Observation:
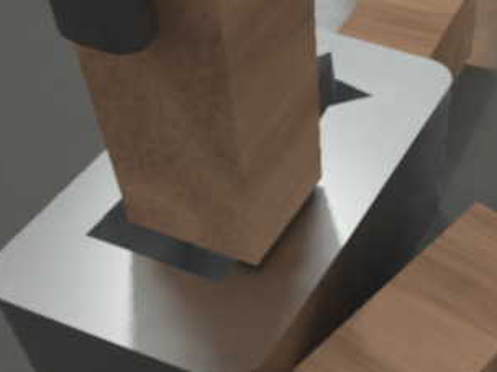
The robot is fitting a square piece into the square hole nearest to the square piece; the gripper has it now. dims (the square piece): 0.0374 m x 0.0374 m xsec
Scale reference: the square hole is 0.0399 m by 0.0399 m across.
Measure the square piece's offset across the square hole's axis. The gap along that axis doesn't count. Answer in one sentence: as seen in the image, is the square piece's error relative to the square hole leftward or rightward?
Its error is rightward.
